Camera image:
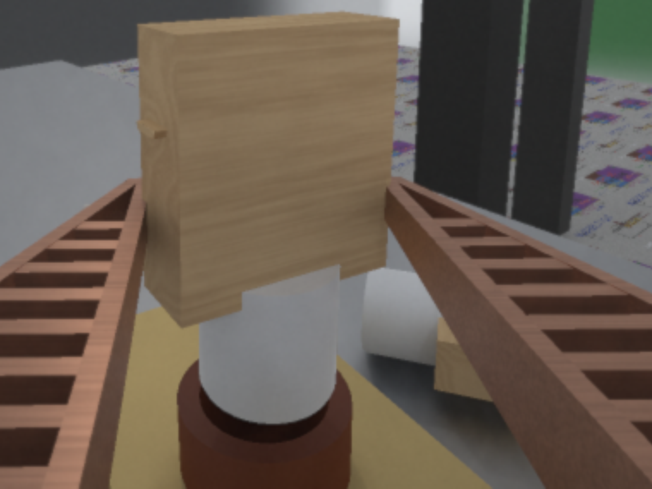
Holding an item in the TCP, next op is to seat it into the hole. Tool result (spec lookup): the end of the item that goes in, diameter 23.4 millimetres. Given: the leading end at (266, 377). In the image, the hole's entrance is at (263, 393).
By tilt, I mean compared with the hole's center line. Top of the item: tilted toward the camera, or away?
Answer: Away

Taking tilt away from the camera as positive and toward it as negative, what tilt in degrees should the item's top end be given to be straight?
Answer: -2.0°

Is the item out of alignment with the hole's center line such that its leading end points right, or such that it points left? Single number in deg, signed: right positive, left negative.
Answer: -1.4

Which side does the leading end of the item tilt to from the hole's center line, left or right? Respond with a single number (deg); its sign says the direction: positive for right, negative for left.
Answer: -1.4

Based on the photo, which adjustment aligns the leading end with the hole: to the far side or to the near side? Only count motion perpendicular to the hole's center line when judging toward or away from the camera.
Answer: Far side

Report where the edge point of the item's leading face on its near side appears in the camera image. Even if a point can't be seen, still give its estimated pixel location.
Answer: (267, 423)

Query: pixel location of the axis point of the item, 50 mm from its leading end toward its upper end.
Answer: (271, 96)

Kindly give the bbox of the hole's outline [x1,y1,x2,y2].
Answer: [199, 352, 329, 443]

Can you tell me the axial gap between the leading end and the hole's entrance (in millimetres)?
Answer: 7 mm

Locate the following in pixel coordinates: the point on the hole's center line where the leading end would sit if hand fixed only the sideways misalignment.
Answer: (263, 359)

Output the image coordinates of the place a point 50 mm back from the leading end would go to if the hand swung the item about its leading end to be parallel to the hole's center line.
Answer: (263, 99)

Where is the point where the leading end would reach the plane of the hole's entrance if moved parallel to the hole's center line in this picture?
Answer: (266, 412)
